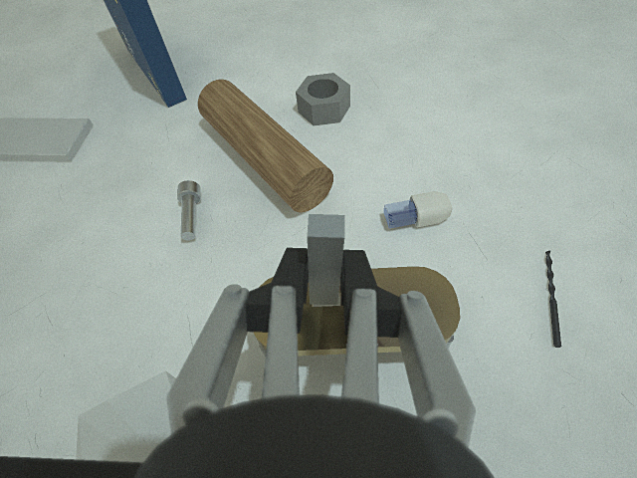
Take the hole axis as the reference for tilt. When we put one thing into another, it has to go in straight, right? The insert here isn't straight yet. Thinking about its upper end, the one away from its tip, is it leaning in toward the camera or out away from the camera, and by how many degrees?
In toward the camera, 1.7 degrees.
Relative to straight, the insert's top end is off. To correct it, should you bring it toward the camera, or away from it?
away
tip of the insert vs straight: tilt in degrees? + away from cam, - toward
+1.7°
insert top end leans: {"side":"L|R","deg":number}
{"side":"R","deg":4.1}
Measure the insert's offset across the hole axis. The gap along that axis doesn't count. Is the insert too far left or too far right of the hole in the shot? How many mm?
Left, 0.8 mm
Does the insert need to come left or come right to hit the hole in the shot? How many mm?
Right, 0.8 mm
